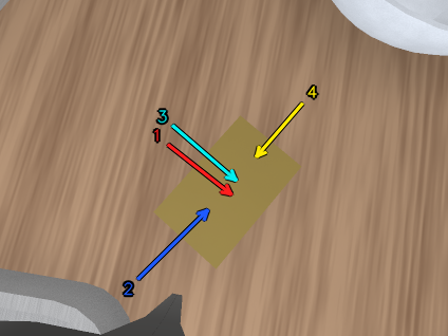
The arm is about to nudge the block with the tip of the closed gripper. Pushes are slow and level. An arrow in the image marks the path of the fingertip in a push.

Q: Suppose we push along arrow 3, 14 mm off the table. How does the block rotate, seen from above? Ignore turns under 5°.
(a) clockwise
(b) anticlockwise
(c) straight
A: a
